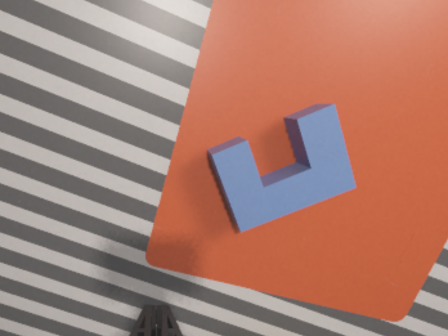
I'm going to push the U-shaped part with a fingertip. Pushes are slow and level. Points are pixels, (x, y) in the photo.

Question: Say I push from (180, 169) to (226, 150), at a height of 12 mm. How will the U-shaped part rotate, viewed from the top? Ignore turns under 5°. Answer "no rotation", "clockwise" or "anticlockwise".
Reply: clockwise
